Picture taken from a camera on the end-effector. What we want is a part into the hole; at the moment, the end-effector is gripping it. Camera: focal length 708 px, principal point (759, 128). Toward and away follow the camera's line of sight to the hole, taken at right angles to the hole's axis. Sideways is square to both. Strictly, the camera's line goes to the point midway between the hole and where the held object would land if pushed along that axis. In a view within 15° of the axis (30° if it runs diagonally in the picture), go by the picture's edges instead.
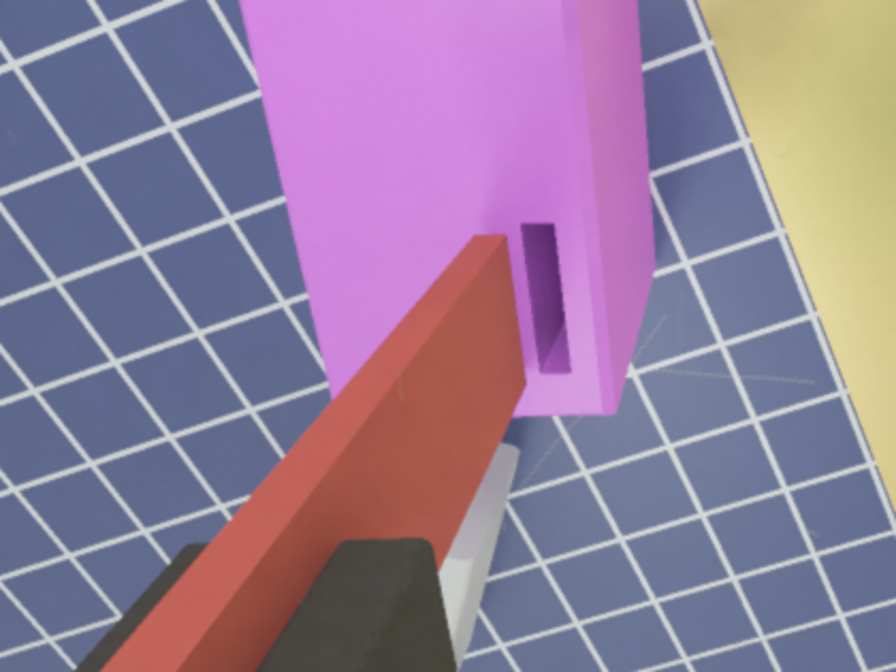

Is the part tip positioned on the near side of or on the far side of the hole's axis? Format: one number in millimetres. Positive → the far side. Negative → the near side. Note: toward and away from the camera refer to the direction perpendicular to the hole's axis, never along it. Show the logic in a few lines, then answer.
Tip at (502, 311), hole at (546, 301)
Gap along the axis ≈ 1.6 mm
Pushed straight in, it lands at (505, 305)
Its miss has a component of 22.2 px to the far side
Scale that way ≈ 6.18 px/mm
Offset = 22.2 / 6.18 = 3.6 mm
=> 3.6
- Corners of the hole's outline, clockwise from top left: (519, 223), (554, 222), (571, 373), (539, 374)
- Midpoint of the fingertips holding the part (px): (327, 608)
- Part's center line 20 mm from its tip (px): (443, 406)
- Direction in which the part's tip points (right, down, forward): [-0.02, -0.29, 0.96]
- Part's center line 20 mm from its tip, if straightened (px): (442, 407)
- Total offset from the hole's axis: 5.9 mm
